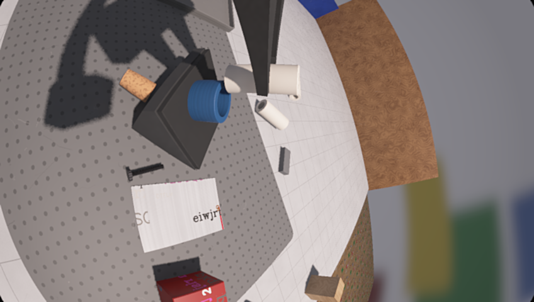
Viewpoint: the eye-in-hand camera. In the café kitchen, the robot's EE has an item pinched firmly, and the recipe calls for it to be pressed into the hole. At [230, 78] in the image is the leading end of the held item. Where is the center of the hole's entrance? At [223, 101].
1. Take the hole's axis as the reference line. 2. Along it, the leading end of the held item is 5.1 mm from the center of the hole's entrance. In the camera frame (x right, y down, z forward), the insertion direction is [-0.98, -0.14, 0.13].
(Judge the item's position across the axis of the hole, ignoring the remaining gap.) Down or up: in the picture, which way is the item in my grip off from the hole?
up
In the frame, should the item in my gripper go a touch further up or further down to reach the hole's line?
down
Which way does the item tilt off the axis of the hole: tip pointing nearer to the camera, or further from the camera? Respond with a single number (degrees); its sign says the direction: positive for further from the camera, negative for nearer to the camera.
+1.4
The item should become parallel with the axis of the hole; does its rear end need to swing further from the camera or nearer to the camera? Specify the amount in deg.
further, 1.4 degrees
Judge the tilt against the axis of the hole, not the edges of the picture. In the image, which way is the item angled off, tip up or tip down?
Tip down
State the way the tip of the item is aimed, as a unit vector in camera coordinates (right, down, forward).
[-0.98, -0.09, 0.17]
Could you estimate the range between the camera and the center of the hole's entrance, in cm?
15.5 cm
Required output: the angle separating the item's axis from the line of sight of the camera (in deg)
68.1 degrees
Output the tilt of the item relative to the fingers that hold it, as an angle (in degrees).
84.4 degrees
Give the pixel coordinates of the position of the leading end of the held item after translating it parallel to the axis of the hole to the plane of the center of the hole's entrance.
[224, 78]
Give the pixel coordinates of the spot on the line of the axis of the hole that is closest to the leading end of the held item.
[229, 102]
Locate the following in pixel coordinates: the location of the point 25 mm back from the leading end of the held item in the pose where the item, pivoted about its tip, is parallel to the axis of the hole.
[261, 80]
